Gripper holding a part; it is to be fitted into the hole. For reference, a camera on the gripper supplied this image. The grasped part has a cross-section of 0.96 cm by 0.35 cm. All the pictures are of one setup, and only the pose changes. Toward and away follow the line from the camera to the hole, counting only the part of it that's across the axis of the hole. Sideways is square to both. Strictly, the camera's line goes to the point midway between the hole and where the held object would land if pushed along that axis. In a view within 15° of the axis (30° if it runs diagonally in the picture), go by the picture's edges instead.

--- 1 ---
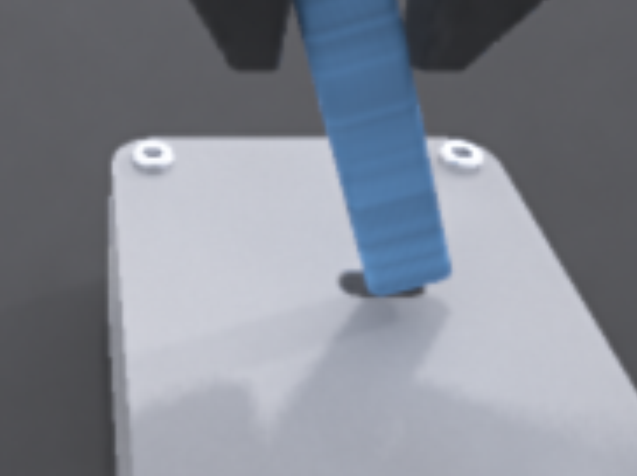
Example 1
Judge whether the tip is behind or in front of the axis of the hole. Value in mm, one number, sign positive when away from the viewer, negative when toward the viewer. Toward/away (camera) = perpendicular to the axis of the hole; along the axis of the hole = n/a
-1

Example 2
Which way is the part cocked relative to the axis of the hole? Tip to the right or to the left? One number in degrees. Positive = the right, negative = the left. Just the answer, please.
18

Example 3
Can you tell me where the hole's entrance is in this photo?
(381, 282)

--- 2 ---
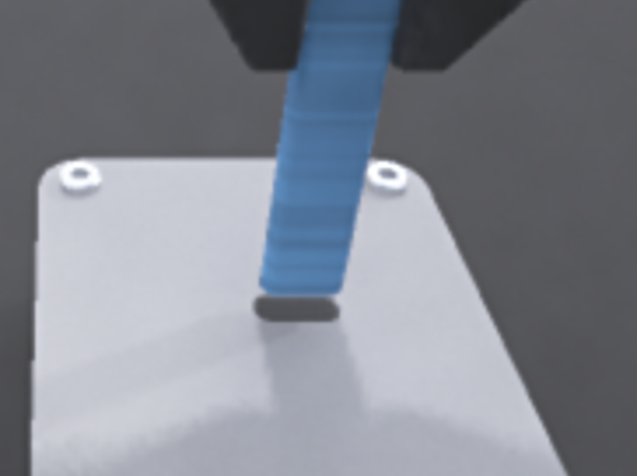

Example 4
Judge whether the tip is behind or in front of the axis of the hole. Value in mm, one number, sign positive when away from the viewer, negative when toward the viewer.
0

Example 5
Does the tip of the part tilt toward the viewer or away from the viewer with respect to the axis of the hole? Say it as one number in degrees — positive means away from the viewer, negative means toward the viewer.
0

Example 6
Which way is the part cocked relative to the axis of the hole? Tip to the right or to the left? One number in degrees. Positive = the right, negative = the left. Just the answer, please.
0

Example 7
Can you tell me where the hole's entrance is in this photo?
(296, 307)

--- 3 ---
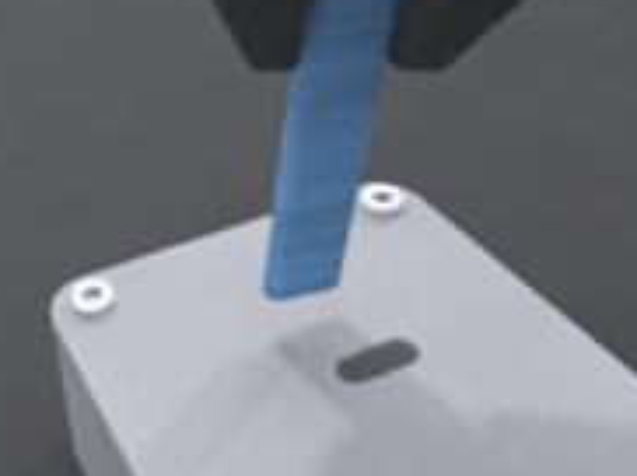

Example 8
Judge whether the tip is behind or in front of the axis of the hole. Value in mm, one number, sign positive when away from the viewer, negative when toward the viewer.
5

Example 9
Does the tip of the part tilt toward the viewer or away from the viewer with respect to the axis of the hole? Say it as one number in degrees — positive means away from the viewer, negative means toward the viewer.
2

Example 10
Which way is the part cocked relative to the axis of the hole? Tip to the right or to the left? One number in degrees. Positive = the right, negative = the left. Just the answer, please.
-8

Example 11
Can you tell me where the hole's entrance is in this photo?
(377, 359)

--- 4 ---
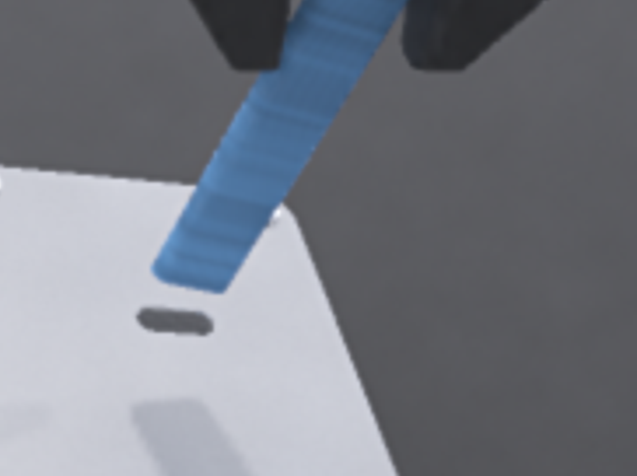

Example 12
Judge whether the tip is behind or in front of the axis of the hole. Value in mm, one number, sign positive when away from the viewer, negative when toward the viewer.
-8

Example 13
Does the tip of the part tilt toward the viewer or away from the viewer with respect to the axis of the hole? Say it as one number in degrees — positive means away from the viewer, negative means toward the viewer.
-5

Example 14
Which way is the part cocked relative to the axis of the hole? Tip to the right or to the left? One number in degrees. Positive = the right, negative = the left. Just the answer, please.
-11

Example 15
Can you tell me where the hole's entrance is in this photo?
(175, 320)

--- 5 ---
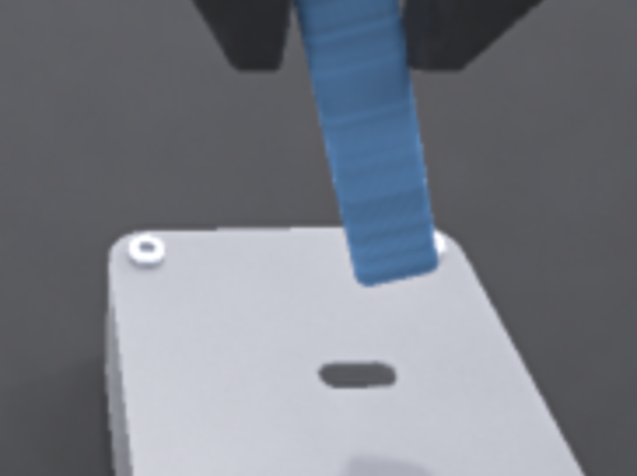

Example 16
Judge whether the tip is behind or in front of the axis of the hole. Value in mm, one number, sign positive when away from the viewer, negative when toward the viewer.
-3

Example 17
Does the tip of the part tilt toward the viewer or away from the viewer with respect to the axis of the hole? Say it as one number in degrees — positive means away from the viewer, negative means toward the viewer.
9

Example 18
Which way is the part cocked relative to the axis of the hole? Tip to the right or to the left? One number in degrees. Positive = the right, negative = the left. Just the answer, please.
16

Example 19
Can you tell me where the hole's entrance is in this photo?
(357, 374)

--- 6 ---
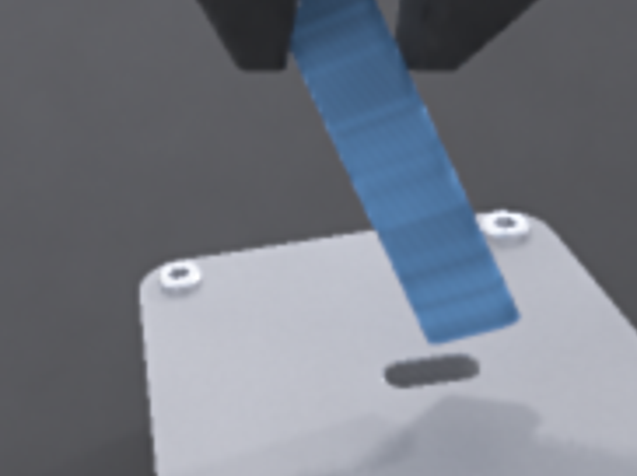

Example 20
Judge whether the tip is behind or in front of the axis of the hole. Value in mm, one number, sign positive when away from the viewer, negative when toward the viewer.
-2

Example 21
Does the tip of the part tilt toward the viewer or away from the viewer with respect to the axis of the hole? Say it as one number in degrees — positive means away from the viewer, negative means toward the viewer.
-10

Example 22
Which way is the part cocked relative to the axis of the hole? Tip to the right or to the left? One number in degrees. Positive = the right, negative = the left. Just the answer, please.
20

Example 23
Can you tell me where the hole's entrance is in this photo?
(431, 370)

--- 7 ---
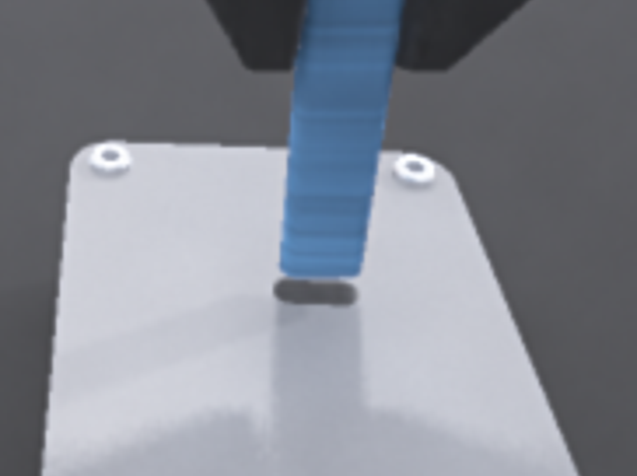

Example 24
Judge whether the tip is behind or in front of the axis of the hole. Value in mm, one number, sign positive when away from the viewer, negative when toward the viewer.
0

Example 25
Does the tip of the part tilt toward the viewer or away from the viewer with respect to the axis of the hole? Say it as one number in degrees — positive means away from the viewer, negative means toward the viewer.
6

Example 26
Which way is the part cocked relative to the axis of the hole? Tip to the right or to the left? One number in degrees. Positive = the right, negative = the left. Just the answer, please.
2

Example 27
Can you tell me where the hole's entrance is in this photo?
(315, 291)

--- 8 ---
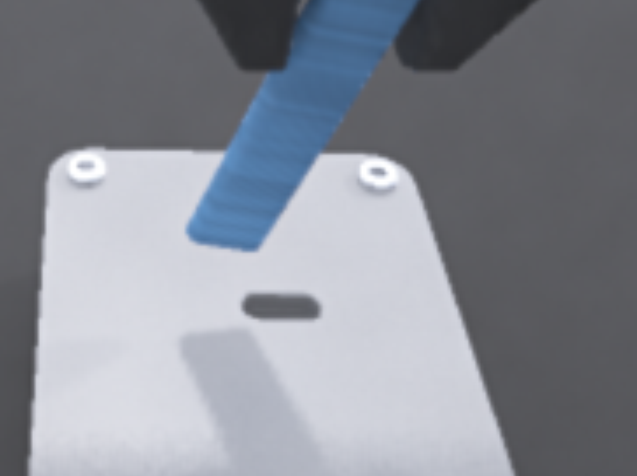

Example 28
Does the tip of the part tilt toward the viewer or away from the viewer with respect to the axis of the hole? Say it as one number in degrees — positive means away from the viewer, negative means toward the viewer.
3

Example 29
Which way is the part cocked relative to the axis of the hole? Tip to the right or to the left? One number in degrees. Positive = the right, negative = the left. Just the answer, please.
-15

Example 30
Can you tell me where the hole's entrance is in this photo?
(281, 305)
